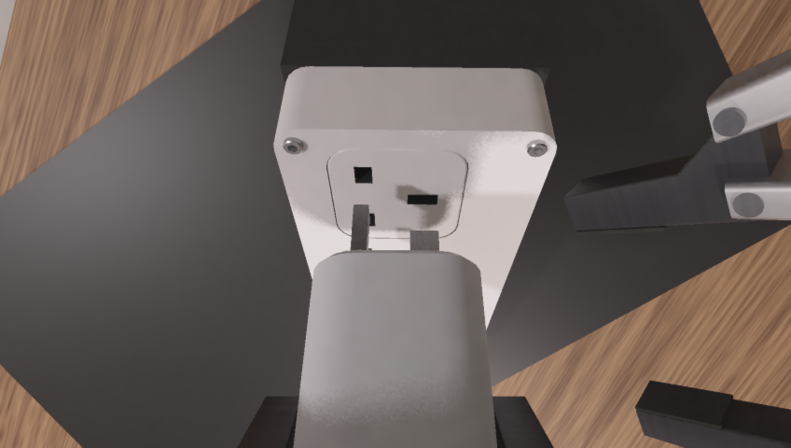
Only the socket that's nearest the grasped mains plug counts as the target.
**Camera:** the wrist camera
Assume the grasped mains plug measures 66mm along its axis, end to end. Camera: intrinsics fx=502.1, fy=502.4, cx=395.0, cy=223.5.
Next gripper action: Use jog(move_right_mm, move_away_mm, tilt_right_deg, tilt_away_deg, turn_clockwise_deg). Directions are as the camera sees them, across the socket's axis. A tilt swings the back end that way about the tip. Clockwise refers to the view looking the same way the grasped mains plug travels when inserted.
jog(-0.2, 0.1, 0, 0, 0)
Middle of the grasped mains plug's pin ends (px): (397,233)
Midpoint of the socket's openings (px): (397,199)
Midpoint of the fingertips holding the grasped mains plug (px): (395,416)
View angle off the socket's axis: 53 degrees
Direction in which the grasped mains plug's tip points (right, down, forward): [0.01, -0.83, 0.56]
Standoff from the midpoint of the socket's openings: 12.0 mm
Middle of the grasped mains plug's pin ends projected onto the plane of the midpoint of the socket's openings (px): (398,199)
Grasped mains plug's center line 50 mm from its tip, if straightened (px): (394,417)
